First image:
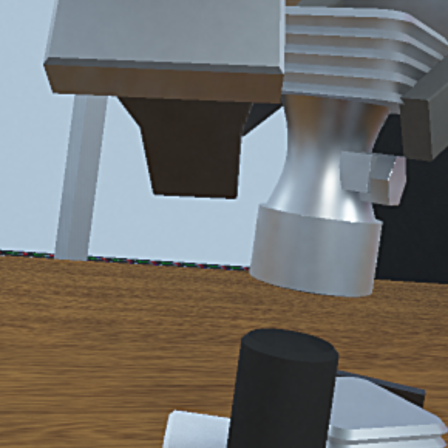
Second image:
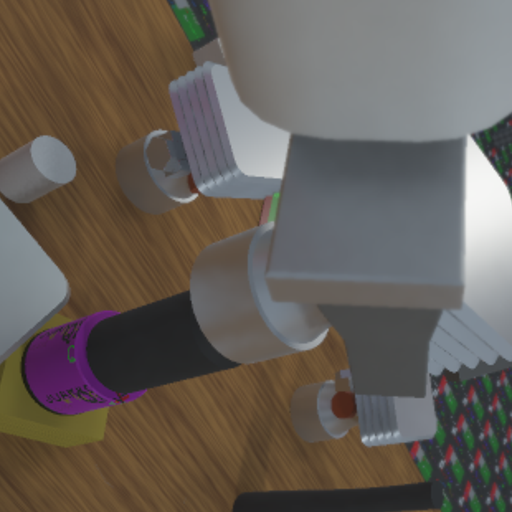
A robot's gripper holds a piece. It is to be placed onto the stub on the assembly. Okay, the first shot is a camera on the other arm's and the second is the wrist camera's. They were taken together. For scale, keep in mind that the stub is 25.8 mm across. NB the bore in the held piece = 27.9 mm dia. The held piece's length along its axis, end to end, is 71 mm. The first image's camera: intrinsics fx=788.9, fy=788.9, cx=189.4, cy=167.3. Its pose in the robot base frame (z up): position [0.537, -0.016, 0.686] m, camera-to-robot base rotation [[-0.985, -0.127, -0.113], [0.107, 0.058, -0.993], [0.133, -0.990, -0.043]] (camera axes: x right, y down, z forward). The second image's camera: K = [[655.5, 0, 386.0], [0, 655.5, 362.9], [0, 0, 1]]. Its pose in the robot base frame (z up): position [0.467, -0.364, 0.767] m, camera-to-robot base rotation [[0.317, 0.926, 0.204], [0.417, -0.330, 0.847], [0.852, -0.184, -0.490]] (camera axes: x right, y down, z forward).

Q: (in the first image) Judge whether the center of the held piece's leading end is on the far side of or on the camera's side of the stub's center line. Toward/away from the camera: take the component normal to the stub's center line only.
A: Far side
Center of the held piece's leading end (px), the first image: [309, 282]
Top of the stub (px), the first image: [290, 340]
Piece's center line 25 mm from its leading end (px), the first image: [322, 192]
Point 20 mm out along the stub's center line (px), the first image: [301, 265]
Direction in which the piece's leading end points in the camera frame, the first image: [-0.13, 0.99, 0.04]
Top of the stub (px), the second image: [227, 324]
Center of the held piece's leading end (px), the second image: [237, 303]
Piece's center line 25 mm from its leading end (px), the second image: [310, 280]
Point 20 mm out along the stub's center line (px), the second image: [280, 308]
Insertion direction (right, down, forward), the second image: [-0.85, 0.18, 0.49]
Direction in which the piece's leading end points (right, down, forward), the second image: [-0.85, 0.18, 0.49]
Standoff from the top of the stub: 14 mm
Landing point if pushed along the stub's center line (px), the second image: [199, 314]
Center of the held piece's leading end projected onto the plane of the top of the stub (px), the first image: [302, 333]
